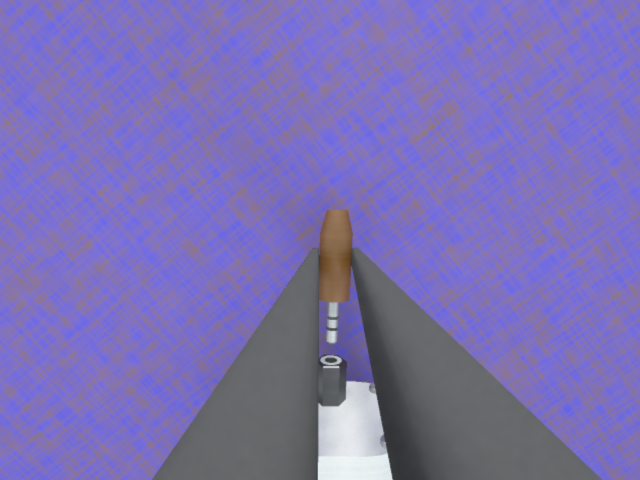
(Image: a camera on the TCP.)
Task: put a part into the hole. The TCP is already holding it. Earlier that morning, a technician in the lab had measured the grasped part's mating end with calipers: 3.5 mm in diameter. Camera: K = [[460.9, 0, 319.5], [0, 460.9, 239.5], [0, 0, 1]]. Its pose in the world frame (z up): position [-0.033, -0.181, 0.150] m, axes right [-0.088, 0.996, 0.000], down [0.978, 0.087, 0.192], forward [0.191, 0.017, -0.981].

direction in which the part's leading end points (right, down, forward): [-0.04, 0.99, 0.09]
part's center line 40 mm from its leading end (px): [337, 216]
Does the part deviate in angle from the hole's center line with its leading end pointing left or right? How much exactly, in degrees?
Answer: left, 1 deg
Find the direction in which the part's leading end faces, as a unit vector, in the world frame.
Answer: [0.99, 0.05, 0.10]
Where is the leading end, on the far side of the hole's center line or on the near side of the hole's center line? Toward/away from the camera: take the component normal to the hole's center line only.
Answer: far side
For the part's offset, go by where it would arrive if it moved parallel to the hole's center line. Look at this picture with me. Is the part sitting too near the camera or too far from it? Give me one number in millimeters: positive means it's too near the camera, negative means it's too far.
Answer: -2.8 mm
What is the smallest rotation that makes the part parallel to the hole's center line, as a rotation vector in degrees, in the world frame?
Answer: [0, 6, 2]
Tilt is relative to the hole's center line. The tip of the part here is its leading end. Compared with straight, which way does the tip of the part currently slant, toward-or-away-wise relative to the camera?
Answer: Toward the camera
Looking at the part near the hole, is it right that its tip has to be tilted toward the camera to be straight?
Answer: No
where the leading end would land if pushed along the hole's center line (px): [331, 356]
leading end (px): [331, 342]
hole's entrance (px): [330, 360]
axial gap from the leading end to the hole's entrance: 0.47 cm
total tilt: 6 deg
